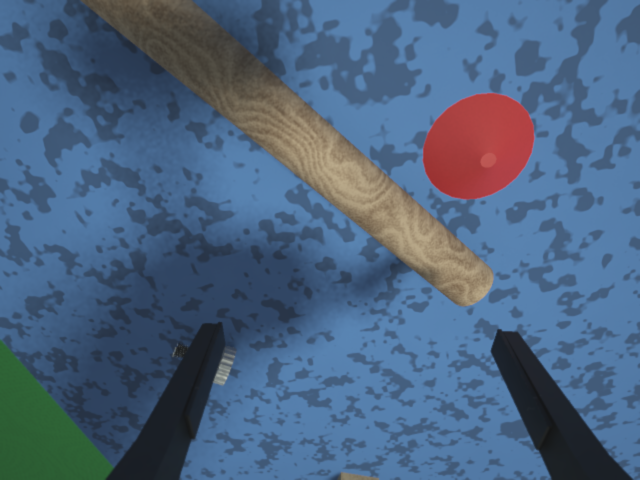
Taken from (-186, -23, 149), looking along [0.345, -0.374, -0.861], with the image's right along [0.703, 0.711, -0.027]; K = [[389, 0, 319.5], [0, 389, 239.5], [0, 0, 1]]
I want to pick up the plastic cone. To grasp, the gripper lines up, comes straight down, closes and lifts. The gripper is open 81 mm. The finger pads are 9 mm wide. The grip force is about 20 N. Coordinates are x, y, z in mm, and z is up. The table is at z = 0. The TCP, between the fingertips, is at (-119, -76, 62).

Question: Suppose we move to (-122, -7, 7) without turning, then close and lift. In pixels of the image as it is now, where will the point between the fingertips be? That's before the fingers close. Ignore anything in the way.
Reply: (490, 121)

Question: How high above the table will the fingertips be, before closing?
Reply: 7 mm

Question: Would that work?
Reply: No.

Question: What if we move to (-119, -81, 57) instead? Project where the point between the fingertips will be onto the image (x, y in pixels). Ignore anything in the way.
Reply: (344, 331)

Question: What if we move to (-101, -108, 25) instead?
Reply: (327, 334)

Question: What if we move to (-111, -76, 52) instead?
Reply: (372, 326)

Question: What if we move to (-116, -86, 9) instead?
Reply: (339, 263)

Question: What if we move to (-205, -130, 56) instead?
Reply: (21, 253)

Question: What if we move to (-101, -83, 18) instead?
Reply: (368, 292)
